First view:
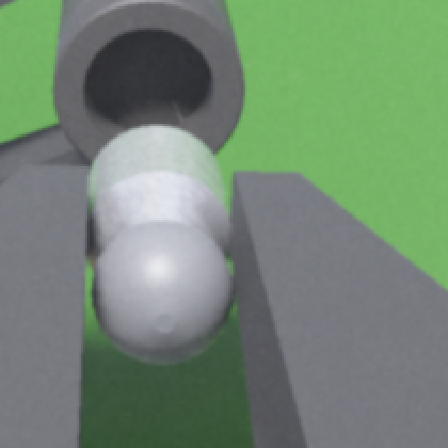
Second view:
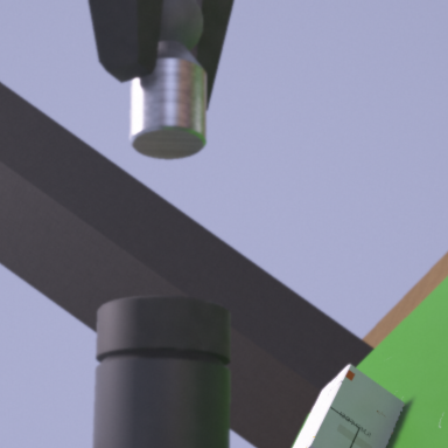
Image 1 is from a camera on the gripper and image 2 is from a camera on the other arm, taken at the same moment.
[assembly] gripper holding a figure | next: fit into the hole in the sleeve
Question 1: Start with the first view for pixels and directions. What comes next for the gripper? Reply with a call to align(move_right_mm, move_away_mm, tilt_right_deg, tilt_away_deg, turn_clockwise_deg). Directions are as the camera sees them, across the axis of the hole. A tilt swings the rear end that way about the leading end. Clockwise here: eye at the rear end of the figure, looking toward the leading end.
align(0.0, -0.1, 0, 0, 0)
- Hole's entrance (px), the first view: (149, 91)
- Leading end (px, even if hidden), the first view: (155, 189)
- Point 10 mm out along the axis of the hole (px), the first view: (150, 119)
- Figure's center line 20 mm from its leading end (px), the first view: (161, 270)
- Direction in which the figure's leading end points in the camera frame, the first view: [-0.02, -0.24, 0.97]
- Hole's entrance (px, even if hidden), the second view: (164, 311)
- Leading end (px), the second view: (167, 145)
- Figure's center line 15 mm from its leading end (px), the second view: (169, 69)
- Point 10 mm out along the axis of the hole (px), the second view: (165, 256)
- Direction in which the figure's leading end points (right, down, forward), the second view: [-0.02, 0.98, -0.22]
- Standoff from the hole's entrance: 31.2 mm
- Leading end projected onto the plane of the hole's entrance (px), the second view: (164, 311)
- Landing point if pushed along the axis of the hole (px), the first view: (148, 92)
